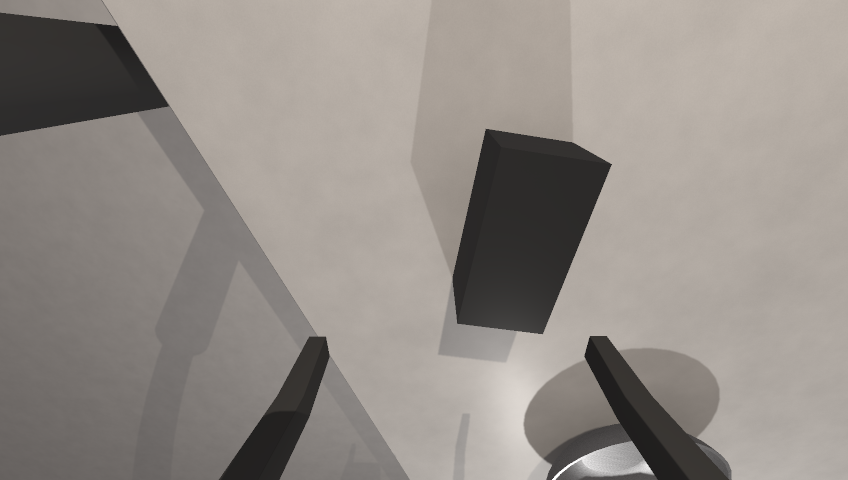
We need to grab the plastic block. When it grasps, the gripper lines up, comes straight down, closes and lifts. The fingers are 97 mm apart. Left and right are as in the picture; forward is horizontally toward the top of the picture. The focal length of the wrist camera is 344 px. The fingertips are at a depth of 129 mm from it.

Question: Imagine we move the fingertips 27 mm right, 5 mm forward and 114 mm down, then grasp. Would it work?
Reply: No.
